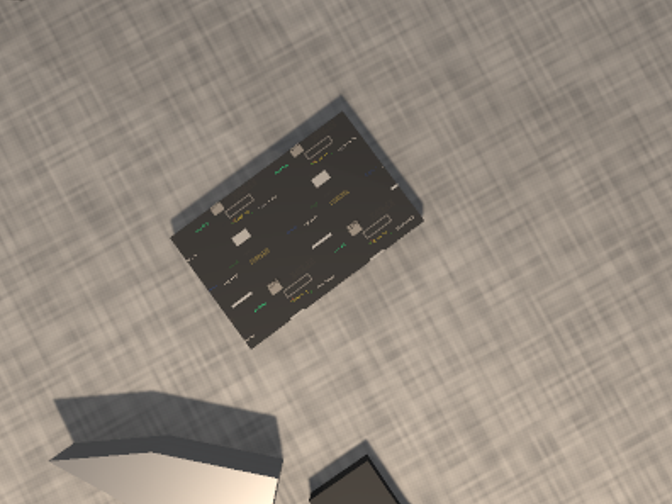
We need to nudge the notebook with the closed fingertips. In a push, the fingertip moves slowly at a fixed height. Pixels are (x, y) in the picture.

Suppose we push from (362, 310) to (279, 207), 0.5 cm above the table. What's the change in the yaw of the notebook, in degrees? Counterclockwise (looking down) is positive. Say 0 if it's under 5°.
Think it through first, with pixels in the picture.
In the picture, it goes mostly up.
The center of mass is at (297, 229).
The push's line passes through the center of mass.
Pushing up, through the center of mass, slides it with almost no turn.
Answer: 0
